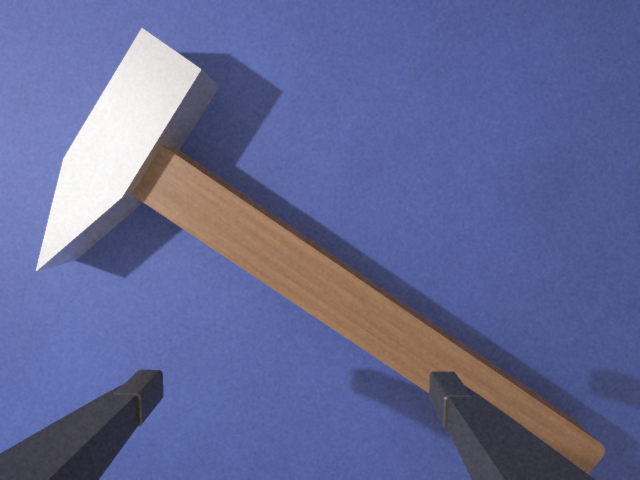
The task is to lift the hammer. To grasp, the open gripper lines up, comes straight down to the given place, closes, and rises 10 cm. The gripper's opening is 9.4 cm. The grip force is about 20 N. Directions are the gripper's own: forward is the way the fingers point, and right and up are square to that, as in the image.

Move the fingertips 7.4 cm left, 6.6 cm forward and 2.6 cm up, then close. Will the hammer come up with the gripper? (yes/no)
no
